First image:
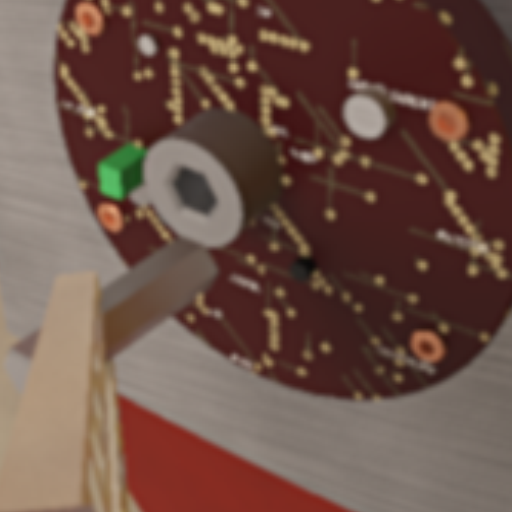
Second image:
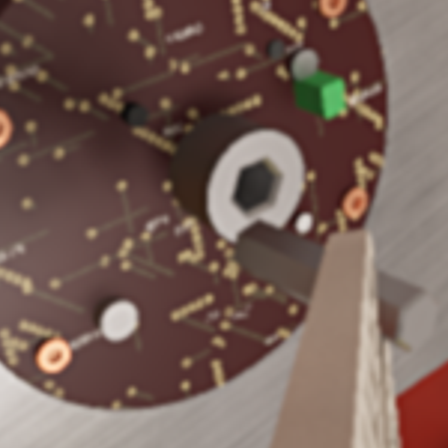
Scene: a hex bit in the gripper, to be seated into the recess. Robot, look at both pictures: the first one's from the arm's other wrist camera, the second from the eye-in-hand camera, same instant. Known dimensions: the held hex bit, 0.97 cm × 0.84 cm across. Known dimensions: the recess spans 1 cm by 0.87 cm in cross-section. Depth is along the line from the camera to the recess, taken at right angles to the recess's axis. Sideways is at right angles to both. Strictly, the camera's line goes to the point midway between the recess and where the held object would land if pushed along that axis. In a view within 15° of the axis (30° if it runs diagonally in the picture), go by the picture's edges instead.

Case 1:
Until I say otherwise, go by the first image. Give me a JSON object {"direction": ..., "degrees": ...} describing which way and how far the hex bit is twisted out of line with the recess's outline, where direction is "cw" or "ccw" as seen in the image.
{"direction": "ccw", "degrees": 5}

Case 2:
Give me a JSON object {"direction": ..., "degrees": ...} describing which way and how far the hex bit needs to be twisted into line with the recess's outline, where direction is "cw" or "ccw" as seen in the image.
{"direction": "cw", "degrees": 5}

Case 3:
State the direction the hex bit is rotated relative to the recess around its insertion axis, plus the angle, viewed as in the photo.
counterclockwise, 5°

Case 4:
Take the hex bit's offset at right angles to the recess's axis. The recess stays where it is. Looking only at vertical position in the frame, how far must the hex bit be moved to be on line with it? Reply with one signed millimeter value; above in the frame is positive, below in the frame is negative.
+9 mm

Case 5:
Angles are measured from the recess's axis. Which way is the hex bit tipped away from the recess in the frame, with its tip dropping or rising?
dropping

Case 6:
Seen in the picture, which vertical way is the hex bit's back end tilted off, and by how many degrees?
Up, 4°

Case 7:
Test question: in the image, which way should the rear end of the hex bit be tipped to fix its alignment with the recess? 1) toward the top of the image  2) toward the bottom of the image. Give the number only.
2

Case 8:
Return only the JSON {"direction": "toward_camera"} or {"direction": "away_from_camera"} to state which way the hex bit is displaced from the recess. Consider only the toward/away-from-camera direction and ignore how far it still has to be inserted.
{"direction": "toward_camera"}

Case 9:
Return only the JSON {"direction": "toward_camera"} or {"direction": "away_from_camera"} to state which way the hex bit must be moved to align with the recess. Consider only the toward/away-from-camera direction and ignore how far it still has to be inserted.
{"direction": "away_from_camera"}

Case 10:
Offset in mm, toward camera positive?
8 mm

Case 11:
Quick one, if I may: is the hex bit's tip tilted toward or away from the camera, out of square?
Toward

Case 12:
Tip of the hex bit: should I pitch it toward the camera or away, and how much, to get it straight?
Away, 3°
